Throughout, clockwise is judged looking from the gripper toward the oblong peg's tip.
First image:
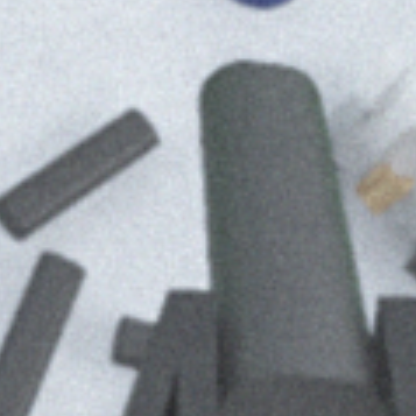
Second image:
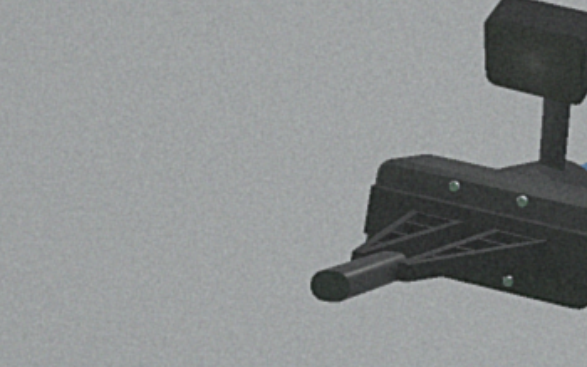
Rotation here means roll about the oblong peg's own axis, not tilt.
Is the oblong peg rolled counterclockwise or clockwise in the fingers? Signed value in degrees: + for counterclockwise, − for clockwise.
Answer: -6.8
